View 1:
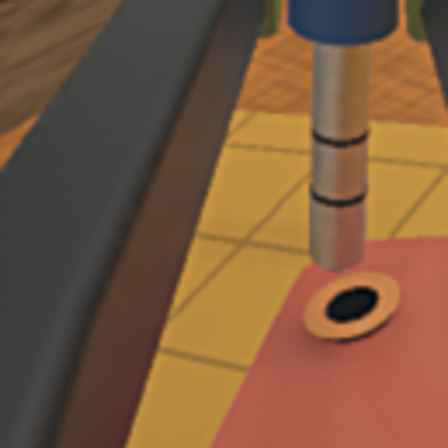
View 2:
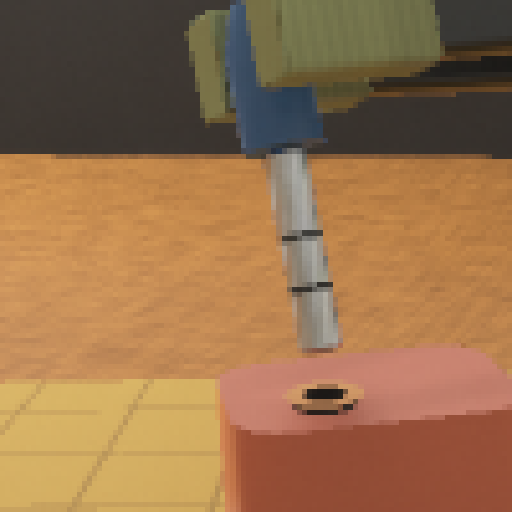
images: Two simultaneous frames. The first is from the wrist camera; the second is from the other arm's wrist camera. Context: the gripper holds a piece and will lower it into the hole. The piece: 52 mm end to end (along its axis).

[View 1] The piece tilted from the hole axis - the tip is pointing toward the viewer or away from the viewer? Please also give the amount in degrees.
Away, 4°

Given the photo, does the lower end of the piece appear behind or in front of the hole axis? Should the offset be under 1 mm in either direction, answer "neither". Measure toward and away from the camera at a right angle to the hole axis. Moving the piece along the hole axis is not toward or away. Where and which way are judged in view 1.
neither
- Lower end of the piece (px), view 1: (336, 260)
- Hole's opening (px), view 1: (352, 304)
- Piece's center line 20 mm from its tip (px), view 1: (340, 104)
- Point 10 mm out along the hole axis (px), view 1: (327, 232)
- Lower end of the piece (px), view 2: (322, 353)
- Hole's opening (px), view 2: (324, 394)
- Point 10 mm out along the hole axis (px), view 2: (321, 328)
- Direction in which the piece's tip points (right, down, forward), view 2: [0.18, 0.98, -0.02]
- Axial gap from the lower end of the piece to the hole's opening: 6.2 mm
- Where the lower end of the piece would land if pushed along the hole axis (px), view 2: (324, 394)
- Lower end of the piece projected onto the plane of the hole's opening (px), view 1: (352, 304)
